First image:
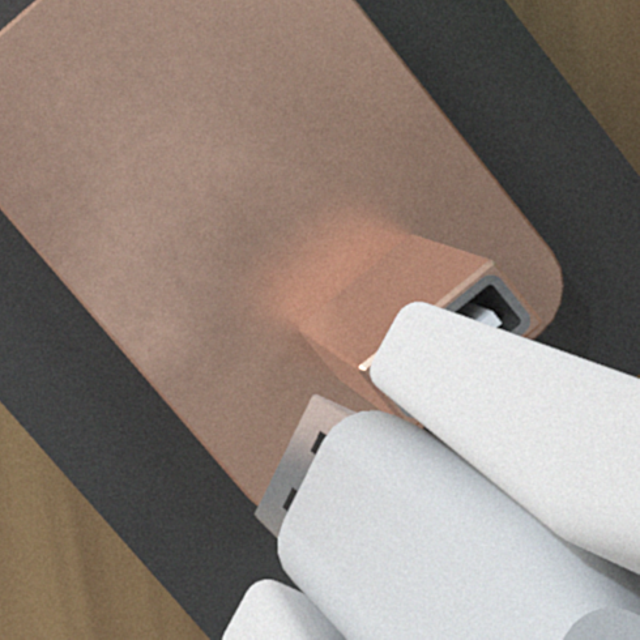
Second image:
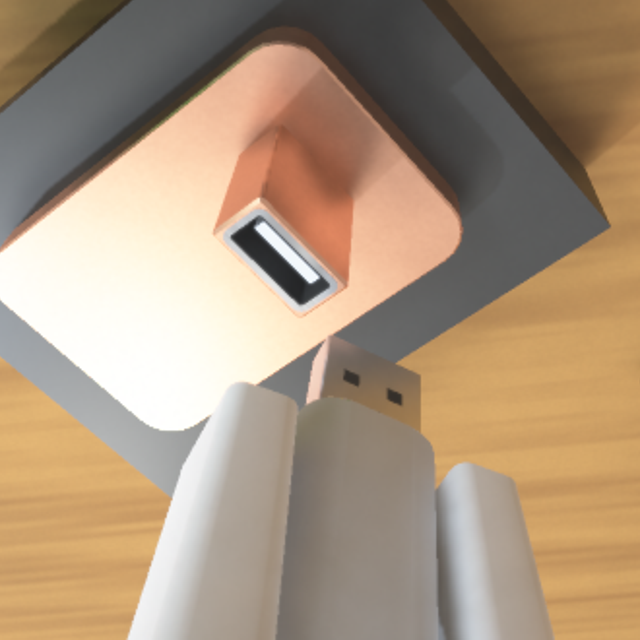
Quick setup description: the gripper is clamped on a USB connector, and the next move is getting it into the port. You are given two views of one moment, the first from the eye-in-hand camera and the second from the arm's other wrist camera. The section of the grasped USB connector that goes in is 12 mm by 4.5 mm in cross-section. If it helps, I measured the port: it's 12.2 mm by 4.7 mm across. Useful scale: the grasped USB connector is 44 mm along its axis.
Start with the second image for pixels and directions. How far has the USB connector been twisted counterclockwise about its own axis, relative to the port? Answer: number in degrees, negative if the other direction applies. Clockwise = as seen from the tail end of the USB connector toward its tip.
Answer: +24

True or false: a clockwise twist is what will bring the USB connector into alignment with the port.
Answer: True

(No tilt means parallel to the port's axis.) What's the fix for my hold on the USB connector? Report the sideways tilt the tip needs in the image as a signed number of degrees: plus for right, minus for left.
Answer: -2°

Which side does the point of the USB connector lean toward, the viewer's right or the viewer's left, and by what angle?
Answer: The viewer's right, 2°

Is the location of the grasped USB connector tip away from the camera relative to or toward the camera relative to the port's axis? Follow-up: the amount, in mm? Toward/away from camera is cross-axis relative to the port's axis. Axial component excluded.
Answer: away, 12.3 mm

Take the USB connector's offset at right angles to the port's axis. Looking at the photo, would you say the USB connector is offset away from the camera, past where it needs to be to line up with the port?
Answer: Yes

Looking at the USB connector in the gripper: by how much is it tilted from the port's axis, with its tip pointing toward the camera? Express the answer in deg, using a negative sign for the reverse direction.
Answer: -2

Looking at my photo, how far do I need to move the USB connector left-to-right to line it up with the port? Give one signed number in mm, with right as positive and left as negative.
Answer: -11.1 mm

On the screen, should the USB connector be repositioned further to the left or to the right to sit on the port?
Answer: It should be repositioned further to the left.

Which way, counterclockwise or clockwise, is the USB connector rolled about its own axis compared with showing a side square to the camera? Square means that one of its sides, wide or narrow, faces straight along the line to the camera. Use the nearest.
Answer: clockwise

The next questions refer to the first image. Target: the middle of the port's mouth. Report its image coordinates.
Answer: [452, 346]

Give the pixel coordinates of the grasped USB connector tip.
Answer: [305, 464]

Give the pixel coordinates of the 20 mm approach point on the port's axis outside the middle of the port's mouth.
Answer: [567, 406]

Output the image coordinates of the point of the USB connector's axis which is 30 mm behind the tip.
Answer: [466, 591]

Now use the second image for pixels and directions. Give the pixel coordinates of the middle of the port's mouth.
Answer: [280, 261]

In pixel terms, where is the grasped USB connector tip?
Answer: [367, 367]

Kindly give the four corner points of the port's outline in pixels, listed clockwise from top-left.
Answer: [228, 236], [260, 213], [331, 285], [300, 306]

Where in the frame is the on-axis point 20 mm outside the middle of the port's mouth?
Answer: [255, 392]

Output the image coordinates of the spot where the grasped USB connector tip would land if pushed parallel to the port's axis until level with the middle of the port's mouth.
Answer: [367, 357]

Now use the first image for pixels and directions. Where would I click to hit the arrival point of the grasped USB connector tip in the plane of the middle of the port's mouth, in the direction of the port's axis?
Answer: [299, 458]

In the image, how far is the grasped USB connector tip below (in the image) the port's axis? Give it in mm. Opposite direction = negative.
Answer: +10.1

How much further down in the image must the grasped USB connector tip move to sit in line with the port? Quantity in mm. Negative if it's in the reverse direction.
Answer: -10.1

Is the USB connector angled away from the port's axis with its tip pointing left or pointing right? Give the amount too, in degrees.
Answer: left, 2°
